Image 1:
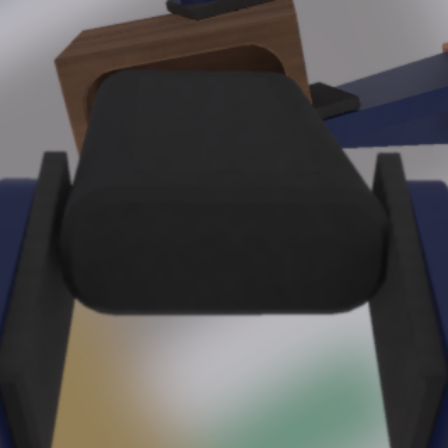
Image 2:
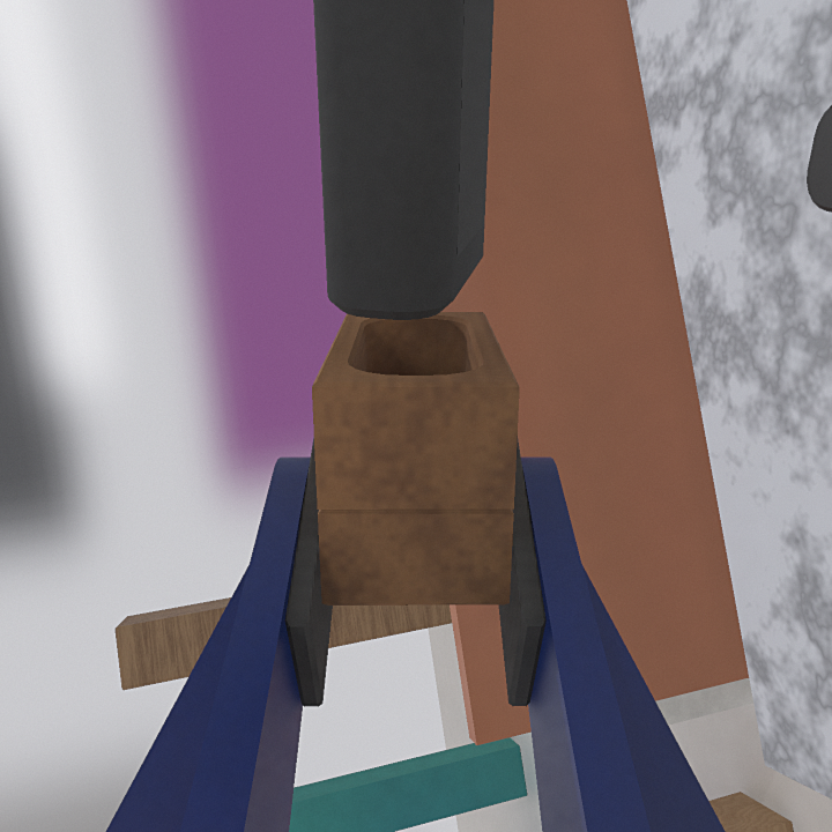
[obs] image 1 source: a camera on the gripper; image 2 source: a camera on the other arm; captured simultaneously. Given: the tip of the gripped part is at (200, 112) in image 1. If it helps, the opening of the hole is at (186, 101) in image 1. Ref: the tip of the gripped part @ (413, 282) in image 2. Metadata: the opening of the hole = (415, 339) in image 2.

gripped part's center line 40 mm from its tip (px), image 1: (220, 216)
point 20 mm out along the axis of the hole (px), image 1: (175, 143)
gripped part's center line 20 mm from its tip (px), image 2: (414, 81)
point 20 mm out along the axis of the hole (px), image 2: (415, 155)
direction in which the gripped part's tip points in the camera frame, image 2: [-0.01, 0.91, 0.42]
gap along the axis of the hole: 6.9 mm
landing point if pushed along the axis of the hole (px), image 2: (413, 344)
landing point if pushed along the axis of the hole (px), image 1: (202, 99)

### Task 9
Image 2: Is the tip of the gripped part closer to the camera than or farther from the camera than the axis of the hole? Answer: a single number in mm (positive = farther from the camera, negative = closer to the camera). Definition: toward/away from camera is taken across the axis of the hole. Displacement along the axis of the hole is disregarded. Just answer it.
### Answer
-2.4

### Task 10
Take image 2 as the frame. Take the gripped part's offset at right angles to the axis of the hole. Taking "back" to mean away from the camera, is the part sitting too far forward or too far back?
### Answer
too far forward

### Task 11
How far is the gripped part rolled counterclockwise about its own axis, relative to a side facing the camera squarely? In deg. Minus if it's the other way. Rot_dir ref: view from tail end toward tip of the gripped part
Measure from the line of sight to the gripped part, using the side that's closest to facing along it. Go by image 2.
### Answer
-13

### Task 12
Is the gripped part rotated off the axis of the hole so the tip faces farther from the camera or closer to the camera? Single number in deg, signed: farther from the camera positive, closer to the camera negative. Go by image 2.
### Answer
6

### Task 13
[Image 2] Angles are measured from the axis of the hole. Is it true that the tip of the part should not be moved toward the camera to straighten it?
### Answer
No

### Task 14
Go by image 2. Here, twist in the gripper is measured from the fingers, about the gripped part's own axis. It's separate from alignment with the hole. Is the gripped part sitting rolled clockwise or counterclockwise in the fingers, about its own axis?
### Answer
clockwise

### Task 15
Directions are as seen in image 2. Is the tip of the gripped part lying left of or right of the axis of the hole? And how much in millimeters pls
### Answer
left, 0.2 mm

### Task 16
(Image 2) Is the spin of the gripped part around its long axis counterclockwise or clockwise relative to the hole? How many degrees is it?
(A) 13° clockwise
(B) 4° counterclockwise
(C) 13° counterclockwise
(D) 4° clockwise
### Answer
A

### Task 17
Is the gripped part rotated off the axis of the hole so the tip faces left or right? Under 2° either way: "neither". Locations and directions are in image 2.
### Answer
neither
